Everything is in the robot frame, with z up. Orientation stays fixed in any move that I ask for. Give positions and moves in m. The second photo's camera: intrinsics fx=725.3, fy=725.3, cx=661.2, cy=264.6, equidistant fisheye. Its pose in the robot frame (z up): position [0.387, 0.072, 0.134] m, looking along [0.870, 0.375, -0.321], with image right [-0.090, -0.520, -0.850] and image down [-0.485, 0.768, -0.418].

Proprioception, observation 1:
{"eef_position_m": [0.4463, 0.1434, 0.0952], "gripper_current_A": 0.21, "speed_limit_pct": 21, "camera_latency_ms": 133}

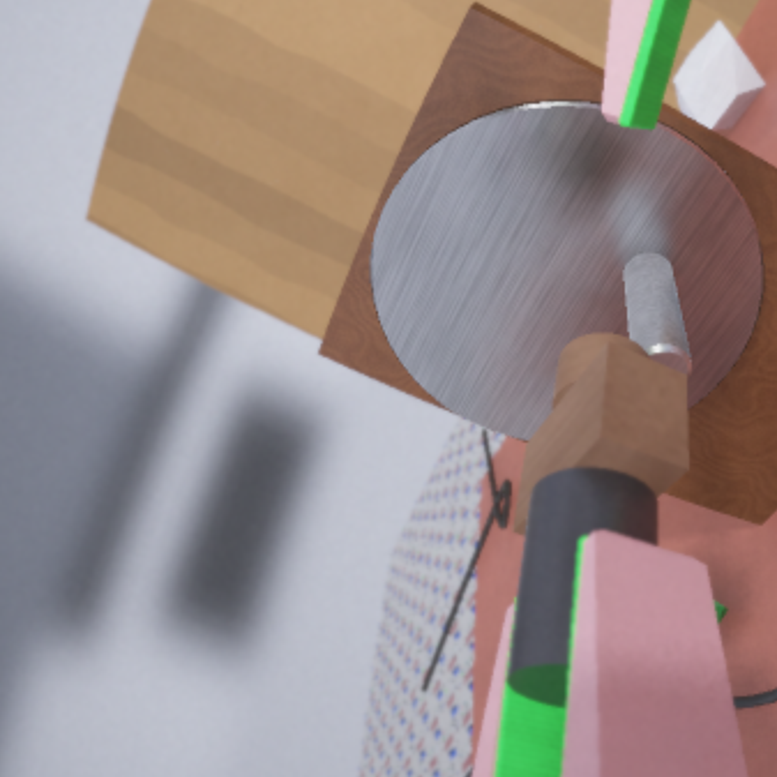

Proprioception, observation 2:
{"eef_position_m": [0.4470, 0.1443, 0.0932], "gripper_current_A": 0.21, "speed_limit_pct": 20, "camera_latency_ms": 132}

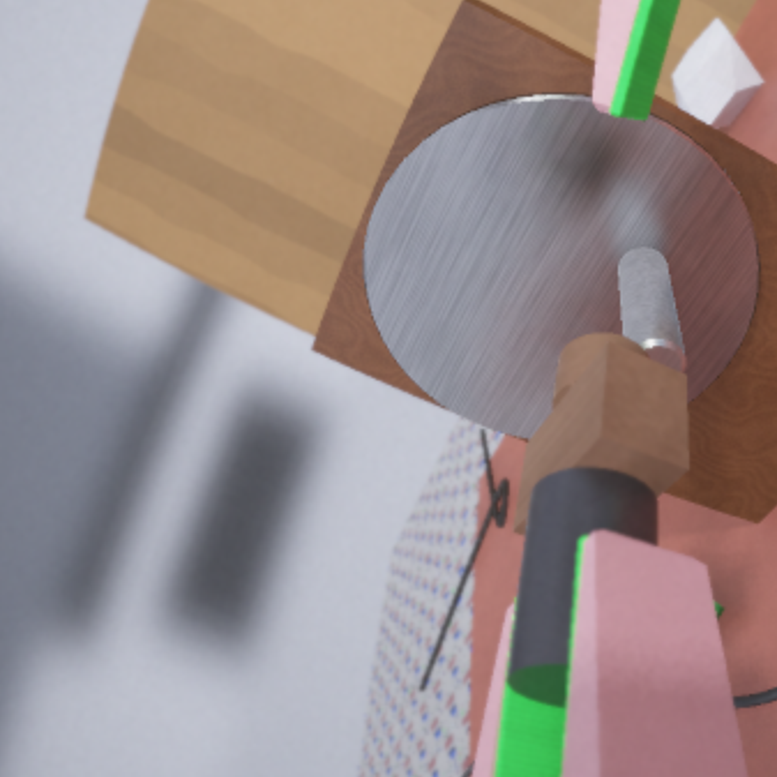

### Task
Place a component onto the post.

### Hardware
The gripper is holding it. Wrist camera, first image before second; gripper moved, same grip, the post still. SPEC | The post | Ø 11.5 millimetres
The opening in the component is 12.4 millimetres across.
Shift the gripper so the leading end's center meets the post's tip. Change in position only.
[0.0085, 0.0012, -0.0119]

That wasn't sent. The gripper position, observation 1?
[0.4463, 0.1434, 0.0952]

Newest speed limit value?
20%

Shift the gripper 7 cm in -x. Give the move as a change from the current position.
[-0.0700, 0.0000, 0.0000]
